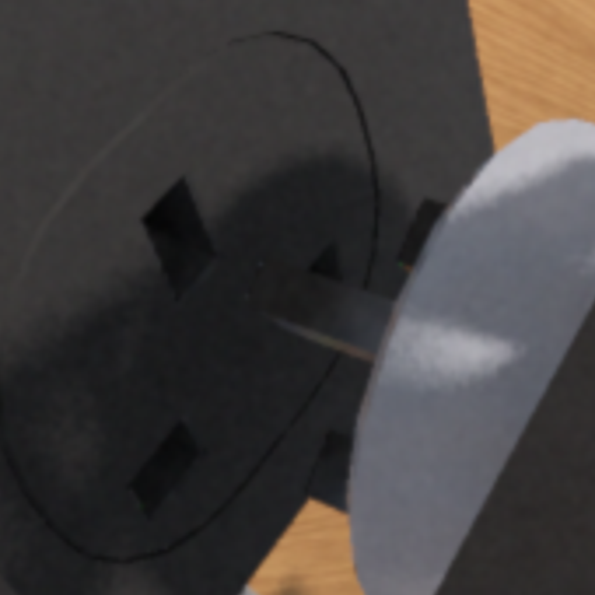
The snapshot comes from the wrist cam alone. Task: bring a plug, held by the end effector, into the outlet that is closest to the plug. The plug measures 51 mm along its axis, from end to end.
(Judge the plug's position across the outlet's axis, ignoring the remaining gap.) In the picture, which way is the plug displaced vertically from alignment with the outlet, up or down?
Up
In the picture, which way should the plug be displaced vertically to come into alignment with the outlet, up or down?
Down
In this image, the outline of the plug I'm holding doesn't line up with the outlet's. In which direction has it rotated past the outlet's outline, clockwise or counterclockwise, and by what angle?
Counterclockwise, 26°.
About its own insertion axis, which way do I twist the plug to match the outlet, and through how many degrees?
Clockwise, through 26 degrees.
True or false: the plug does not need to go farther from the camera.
True
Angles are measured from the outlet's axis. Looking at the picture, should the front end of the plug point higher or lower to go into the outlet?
higher
